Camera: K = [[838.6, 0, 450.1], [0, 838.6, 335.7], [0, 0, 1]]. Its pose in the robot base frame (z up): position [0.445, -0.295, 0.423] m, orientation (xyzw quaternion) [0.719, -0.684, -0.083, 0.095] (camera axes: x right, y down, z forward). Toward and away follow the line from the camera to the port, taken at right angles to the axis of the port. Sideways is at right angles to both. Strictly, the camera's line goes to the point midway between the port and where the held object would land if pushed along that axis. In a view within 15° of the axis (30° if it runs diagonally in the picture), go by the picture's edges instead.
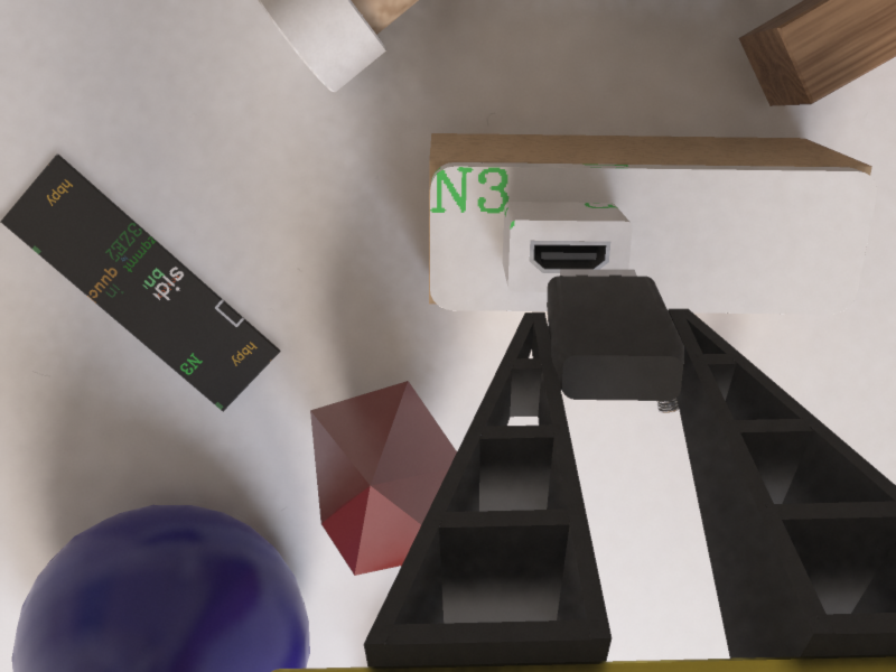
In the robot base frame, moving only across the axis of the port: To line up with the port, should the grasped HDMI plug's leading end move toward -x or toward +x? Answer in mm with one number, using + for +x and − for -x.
+1.1
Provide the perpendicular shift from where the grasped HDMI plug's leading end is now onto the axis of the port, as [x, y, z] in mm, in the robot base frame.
[1.1, 3.7, 0.1]
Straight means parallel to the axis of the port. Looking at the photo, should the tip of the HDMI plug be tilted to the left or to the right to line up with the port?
To the left.
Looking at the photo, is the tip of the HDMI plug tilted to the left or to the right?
To the right.
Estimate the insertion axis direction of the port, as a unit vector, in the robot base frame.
[0.12, 0.00, -0.99]
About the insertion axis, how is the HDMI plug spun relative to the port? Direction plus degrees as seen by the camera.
CCW 2°
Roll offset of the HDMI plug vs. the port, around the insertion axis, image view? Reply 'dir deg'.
ccw 2
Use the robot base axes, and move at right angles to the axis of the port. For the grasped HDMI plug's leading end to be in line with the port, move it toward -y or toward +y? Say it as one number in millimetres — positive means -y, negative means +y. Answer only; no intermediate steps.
-3.7
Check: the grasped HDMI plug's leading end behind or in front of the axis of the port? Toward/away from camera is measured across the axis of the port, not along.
behind
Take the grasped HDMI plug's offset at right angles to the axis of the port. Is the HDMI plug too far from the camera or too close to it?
Too far from the camera, by 2.9 mm.
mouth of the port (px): (569, 257)
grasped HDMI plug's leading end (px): (596, 280)
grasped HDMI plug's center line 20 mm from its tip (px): (606, 317)
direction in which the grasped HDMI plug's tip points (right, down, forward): [0.08, -0.38, 0.92]
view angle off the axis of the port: 18°
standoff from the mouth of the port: 11.6 mm
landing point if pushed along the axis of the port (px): (586, 263)
